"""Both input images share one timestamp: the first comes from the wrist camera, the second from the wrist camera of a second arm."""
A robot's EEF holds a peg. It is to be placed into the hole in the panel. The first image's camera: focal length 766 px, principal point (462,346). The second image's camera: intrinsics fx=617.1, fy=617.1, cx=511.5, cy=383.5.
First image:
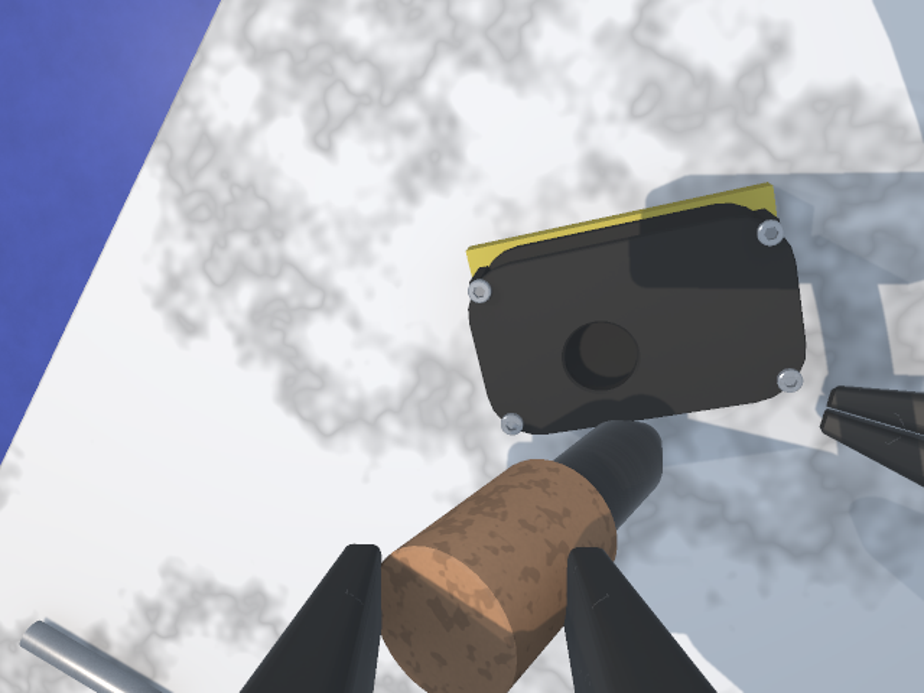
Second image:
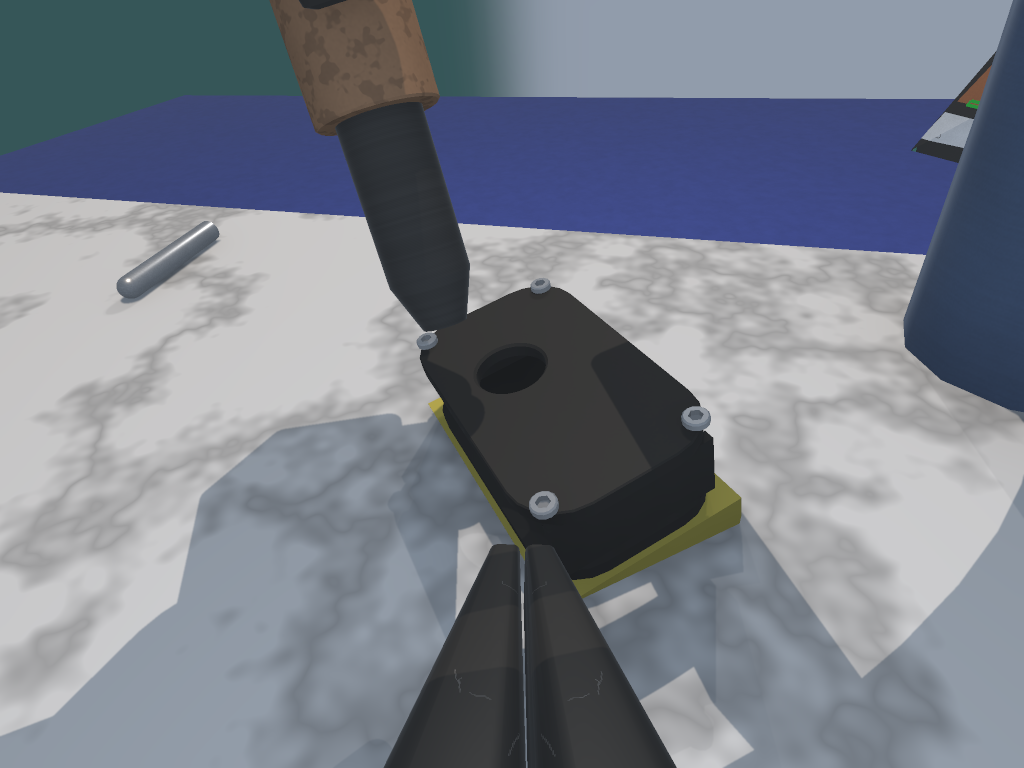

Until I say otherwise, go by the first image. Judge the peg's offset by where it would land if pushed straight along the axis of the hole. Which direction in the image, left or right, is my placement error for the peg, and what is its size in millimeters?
Right, 9.2 mm
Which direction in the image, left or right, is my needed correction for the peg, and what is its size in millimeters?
Left, 9.2 mm
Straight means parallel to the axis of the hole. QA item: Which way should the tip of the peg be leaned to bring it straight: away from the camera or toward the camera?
The tip should be leaned 5° toward the camera.
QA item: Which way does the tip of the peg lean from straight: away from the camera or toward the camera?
The tip leans 5° away from the camera.
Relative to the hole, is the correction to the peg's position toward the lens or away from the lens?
Toward the lens
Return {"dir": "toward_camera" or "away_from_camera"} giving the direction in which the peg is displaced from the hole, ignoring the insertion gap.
{"dir": "away_from_camera"}
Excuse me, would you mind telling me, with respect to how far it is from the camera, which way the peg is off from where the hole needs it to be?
Too far from the camera
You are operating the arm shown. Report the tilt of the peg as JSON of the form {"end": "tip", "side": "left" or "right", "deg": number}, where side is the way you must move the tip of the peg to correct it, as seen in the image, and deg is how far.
{"end": "tip", "side": "left", "deg": 24}
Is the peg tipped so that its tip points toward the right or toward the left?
Its tip points toward the right.
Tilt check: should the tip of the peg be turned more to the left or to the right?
left
